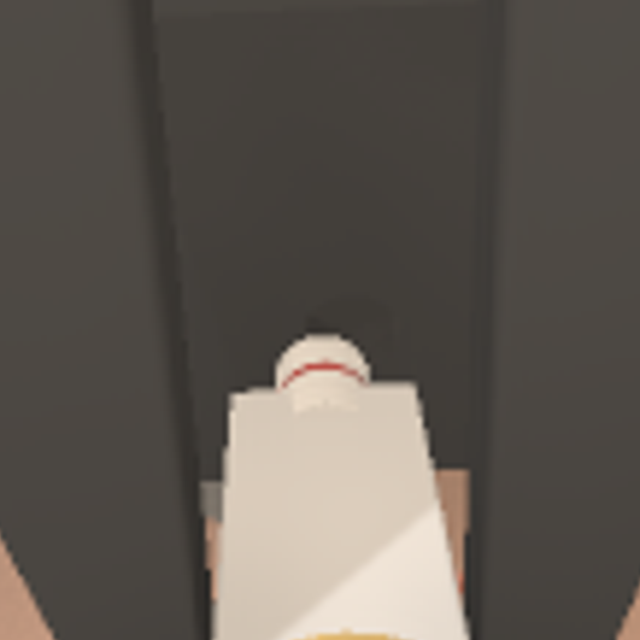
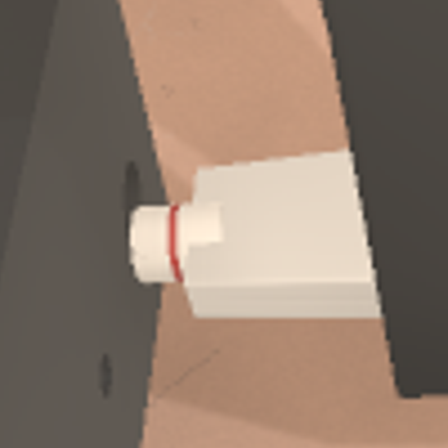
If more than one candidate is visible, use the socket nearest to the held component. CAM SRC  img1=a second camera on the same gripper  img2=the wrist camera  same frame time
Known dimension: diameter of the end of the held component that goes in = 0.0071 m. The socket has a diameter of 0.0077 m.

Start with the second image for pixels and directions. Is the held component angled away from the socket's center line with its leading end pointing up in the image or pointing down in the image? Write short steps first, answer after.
Leading end at [139, 245]
10 mm back along its center line: [248, 238]
If it were straight, that would be at [248, 243]
The difference has a component of 4.8 px up in the image
At about 10.92 px/mm, that's 4.8 / 10.92 = 0.4 mm
Its rear end leans asin(0.4 / 10) = 2° that way, so its leading end points down in the image
Answer: down
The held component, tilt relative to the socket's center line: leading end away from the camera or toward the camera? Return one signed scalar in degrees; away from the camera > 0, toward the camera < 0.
2
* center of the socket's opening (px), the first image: [350, 334]
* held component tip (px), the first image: [321, 370]
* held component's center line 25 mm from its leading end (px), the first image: [336, 595]
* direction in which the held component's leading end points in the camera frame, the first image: [-0.05, -0.74, 0.67]
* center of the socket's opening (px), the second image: [133, 202]
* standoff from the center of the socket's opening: 0.3 mm
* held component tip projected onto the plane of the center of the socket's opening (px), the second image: [136, 245]
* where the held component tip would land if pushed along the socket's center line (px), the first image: [321, 367]
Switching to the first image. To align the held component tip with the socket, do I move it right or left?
right
